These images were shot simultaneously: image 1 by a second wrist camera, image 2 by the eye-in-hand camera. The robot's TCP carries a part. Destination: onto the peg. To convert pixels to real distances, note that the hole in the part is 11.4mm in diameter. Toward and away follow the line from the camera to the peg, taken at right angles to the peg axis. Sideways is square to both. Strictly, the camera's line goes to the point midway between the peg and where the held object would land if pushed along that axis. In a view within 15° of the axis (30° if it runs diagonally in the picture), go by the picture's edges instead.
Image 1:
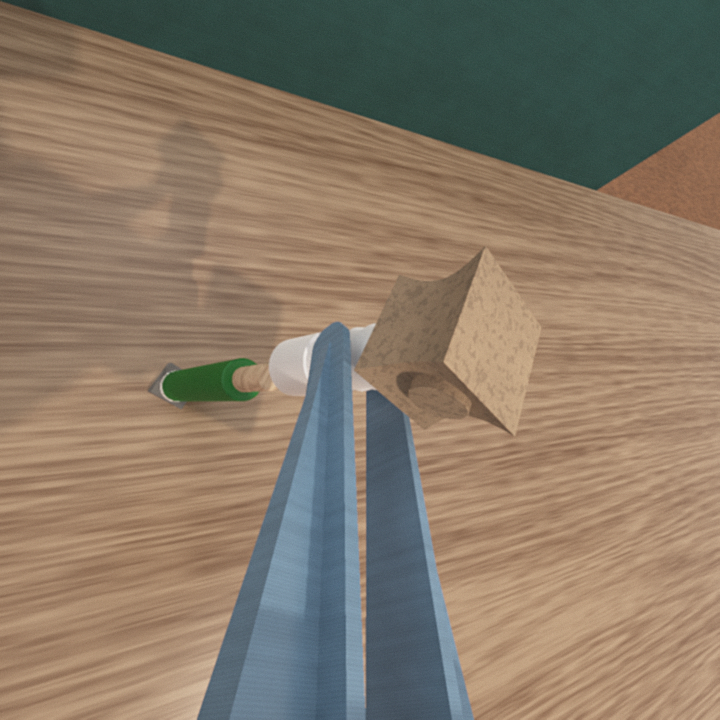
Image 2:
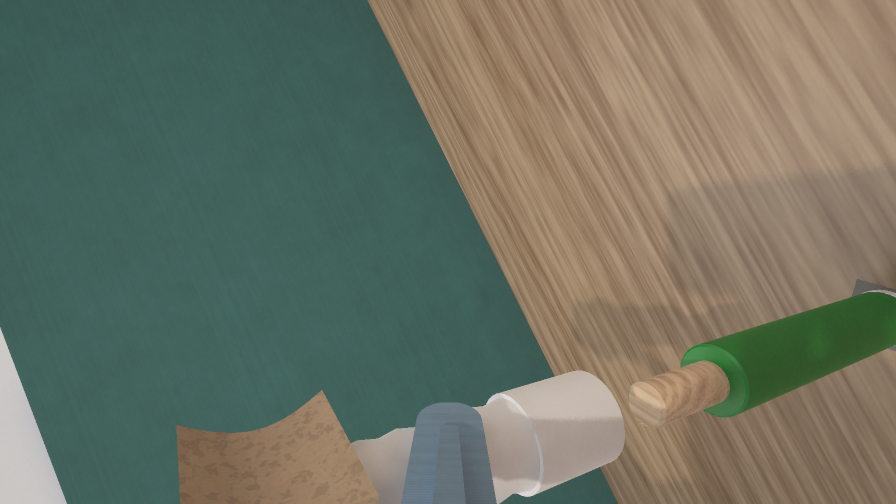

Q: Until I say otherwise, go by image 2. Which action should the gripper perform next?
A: Move the part 1.9 mm toward the bottom of the picture and 2.2 mm to the near side. Then push it straight on.
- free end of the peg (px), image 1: x=271, y=376
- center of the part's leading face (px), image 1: x=294, y=367
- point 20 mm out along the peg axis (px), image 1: x=300, y=373
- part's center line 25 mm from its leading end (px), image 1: x=337, y=362
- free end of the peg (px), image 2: x=644, y=405
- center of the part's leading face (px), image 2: x=590, y=415
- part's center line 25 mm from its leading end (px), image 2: x=495, y=449
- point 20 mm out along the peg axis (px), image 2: x=578, y=430
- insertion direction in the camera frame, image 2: [0.87, -0.11, 0.47]
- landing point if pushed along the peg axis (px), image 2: x=633, y=399
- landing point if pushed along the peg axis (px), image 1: x=275, y=369
